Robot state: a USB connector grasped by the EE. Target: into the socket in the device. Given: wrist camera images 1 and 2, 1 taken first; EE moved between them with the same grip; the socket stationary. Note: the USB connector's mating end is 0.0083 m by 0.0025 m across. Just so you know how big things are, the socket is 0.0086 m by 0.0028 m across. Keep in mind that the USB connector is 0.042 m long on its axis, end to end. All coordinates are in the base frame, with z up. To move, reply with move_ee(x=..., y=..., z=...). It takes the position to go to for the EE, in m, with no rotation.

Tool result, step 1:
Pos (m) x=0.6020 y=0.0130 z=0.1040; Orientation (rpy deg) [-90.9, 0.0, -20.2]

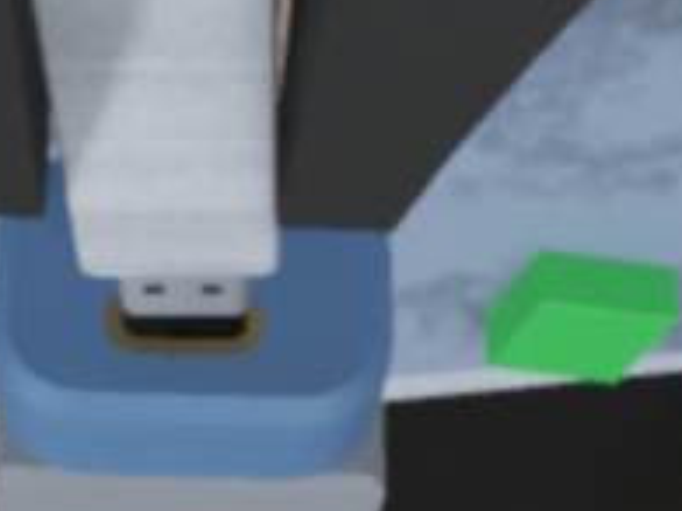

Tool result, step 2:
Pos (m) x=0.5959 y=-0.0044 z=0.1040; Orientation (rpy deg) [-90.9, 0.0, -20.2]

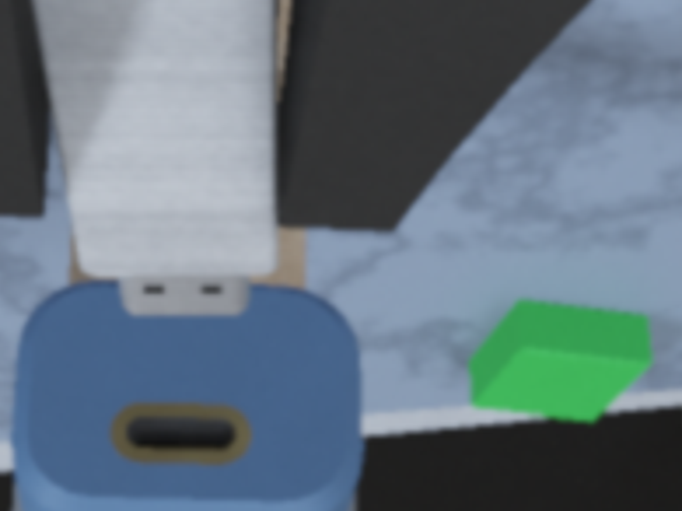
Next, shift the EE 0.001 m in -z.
move_ee(x=0.5959, y=-0.0044, z=0.1030)

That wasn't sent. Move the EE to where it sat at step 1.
move_ee(x=0.6020, y=0.0130, z=0.1040)
